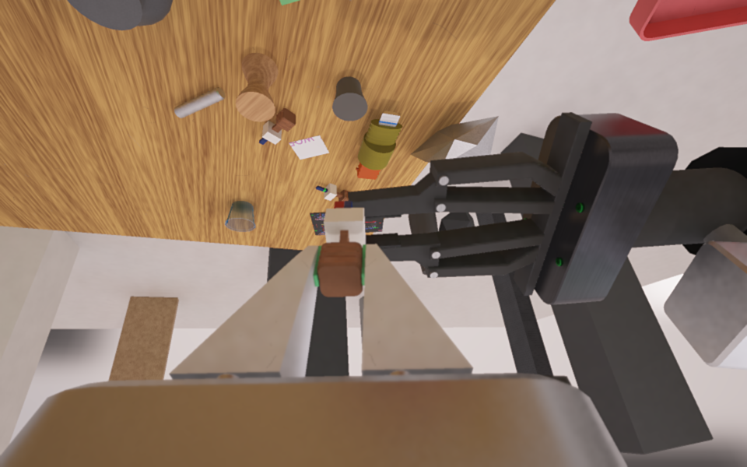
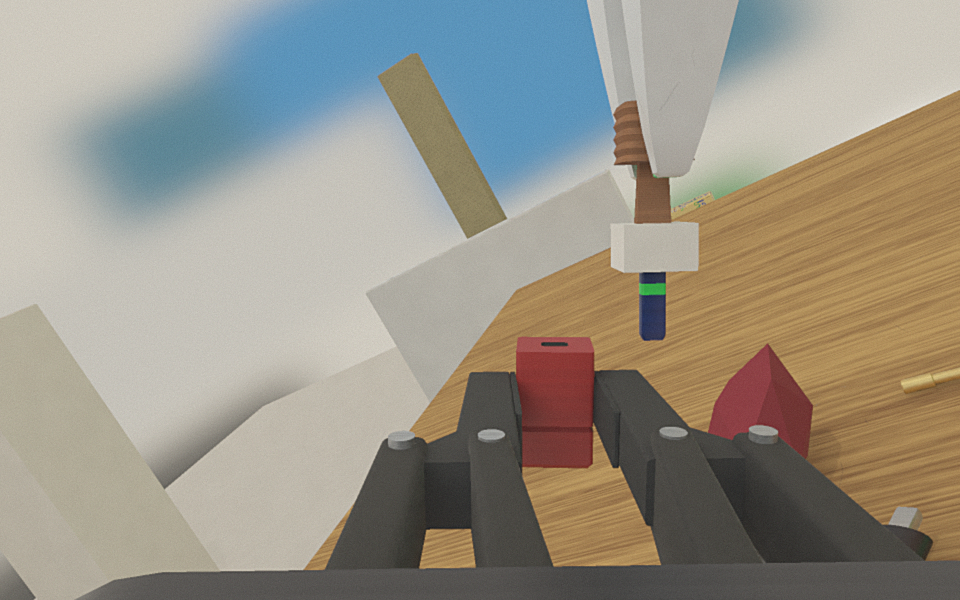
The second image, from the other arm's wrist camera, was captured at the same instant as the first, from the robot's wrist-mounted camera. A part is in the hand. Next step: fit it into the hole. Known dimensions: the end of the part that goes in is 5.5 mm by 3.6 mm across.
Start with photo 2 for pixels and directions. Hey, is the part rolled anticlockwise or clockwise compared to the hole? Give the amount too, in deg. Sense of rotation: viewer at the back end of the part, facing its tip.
anticlockwise, 5 degrees
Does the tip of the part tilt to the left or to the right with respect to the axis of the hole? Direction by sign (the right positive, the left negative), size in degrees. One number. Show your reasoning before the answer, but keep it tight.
Tip at [652, 339]
30 mm back along its center line: [652, 207]
If it were straight, that would be at [656, 207]
The difference has a component of 3.1 px to the left
At about 4.61 px/mm, that's 3.1 / 4.61 = 0.7 mm
Its back end leans asin(0.7 / 30) = 1° that way, so its tip points to the right
Answer: 1
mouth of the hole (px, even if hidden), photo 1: [347, 241]
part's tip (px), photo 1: [348, 204]
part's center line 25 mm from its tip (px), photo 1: [345, 235]
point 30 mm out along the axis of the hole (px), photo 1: [345, 280]
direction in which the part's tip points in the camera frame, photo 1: [-0.01, -0.58, 0.81]
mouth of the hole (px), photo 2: [554, 344]
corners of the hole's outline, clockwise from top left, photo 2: [540, 342], [567, 342], [568, 346], [540, 346]
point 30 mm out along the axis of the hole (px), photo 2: [555, 214]
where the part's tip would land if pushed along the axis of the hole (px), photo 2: [652, 345]
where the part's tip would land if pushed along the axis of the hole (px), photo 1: [348, 203]
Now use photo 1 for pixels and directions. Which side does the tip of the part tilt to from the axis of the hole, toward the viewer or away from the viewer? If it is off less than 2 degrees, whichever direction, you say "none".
none
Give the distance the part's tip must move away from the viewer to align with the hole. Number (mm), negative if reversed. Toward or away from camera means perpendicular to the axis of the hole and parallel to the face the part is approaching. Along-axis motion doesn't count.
22.3
